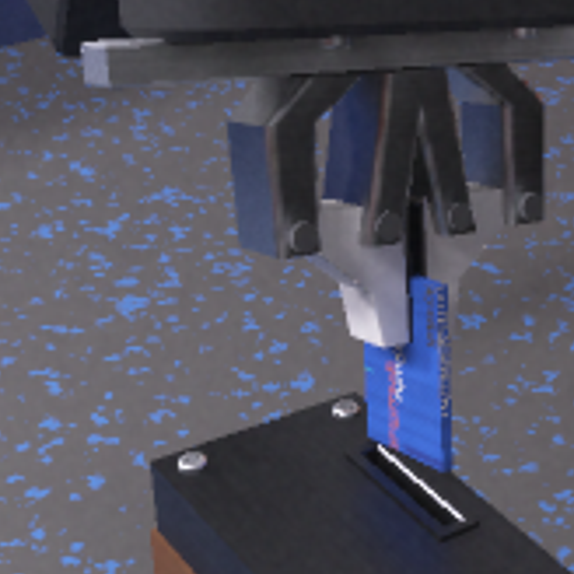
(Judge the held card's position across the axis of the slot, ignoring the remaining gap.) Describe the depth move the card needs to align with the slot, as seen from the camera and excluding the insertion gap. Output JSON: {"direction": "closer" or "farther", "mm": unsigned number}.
{"direction": "closer", "mm": 5}
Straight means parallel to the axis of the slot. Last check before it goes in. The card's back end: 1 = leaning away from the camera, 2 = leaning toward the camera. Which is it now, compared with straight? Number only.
1
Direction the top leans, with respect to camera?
Away from the camera.
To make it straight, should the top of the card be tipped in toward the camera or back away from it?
It should be tipped 16 degrees in toward the camera.
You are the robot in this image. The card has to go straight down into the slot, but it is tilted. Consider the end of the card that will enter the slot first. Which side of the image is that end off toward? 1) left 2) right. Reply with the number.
2
